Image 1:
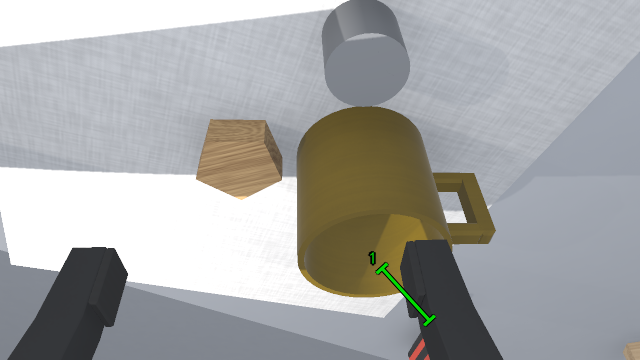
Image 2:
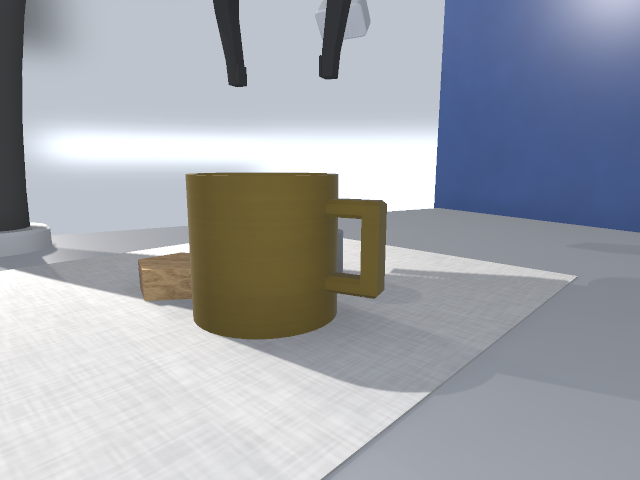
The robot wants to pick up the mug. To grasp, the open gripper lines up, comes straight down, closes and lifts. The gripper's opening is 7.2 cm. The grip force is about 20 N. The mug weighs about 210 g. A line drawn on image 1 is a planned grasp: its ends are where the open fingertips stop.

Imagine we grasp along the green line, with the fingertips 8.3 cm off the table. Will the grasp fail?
Yes.
